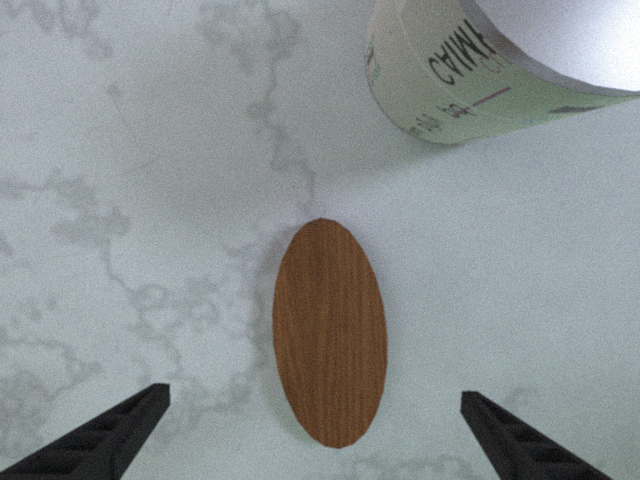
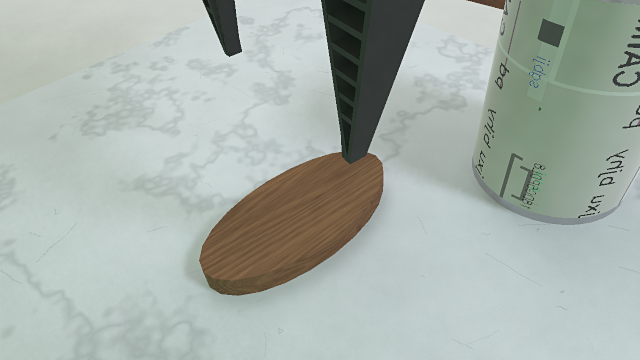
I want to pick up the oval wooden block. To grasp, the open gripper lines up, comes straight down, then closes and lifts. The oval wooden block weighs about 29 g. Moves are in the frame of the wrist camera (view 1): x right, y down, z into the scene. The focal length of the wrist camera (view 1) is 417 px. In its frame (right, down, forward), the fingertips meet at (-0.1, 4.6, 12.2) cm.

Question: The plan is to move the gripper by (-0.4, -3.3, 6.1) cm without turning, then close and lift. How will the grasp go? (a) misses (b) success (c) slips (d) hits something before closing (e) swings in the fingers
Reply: b

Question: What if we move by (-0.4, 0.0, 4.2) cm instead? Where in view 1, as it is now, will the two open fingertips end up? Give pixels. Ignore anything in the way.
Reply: (199, 355) and (414, 361)

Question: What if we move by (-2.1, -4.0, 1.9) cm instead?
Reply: (128, 255) and (378, 262)
